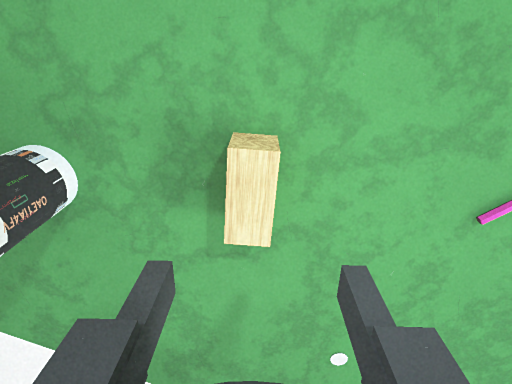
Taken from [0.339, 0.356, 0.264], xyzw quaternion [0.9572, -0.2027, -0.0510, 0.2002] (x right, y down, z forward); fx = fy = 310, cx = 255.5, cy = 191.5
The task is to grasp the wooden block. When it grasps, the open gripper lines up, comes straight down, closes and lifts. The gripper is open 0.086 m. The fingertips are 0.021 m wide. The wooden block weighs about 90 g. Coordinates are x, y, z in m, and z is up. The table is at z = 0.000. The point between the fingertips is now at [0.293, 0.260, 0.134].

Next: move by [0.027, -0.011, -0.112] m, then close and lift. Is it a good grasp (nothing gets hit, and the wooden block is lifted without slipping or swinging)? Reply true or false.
false

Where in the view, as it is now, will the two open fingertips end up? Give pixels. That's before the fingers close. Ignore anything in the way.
[242, 190] and [343, 192]
